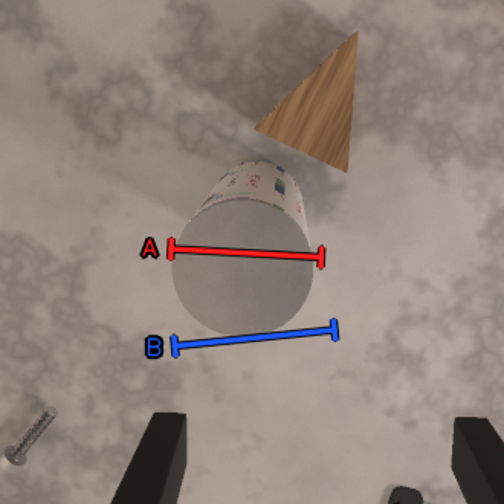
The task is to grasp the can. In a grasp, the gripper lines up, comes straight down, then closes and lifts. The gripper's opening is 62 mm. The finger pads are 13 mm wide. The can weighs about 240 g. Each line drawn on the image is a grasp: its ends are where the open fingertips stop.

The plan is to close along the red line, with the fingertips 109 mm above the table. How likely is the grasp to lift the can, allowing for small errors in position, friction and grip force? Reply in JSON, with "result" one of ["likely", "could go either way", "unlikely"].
{"result": "likely"}
